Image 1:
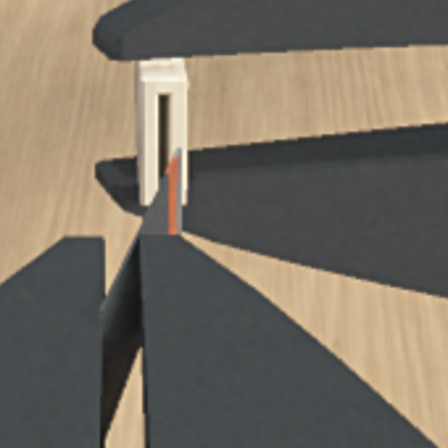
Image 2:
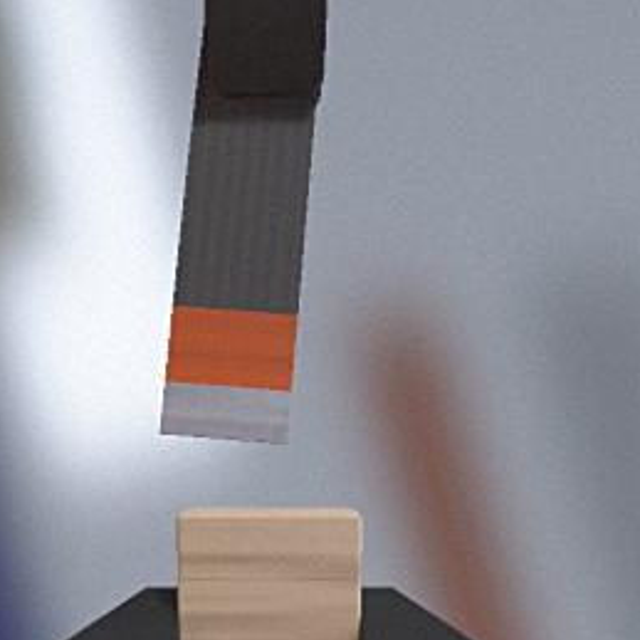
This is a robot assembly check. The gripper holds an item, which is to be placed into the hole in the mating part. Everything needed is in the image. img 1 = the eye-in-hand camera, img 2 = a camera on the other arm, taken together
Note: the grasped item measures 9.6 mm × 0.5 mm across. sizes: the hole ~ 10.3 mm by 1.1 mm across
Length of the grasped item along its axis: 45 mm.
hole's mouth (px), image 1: [163, 143]
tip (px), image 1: [179, 194]
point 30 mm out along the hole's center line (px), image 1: [180, 262]
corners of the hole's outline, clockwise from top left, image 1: [158, 95], [169, 95], [169, 190], [158, 190]
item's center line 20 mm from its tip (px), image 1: [152, 258]
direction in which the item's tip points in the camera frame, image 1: [0.17, -0.36, 0.92]
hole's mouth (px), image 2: [269, 510]
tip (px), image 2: [223, 438]
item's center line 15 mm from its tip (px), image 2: [240, 250]
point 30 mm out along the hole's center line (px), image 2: [269, 125]
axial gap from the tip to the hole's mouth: 5.5 mm
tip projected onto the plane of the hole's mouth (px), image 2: [223, 511]
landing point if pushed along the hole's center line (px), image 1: [176, 175]
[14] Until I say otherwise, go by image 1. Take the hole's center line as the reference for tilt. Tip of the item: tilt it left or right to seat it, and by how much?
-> Left by 8.9°
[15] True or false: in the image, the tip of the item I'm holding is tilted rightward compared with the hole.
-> True
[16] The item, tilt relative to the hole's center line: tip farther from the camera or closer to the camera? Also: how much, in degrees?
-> 6.3 degrees farther
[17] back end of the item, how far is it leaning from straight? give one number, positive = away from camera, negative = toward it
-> -6.3°
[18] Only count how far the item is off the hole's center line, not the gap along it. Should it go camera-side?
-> Yes.
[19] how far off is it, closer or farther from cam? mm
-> farther, 3.6 mm
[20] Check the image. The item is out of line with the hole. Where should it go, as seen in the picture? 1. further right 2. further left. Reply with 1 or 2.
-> 2
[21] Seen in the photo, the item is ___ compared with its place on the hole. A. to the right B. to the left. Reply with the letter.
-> A
